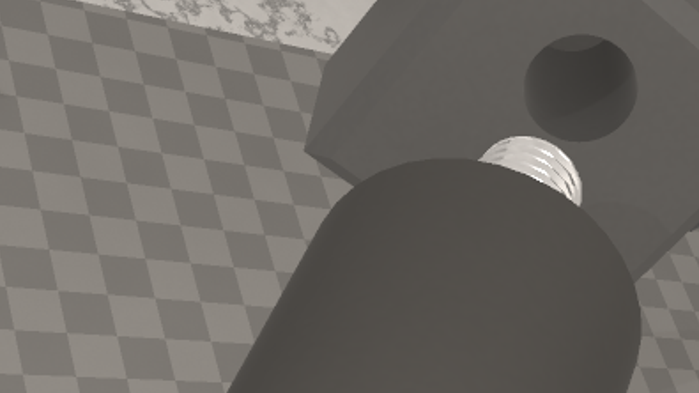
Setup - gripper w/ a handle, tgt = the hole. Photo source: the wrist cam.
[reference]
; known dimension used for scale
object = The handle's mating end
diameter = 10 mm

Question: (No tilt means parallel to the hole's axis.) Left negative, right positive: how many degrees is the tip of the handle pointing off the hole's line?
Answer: 12°
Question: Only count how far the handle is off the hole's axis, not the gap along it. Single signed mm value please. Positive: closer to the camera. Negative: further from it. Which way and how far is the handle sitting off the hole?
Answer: -3.2
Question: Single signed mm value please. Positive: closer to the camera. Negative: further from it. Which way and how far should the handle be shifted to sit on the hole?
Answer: 3.2
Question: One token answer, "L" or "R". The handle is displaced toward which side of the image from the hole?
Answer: L
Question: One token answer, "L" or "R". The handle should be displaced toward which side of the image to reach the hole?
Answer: R
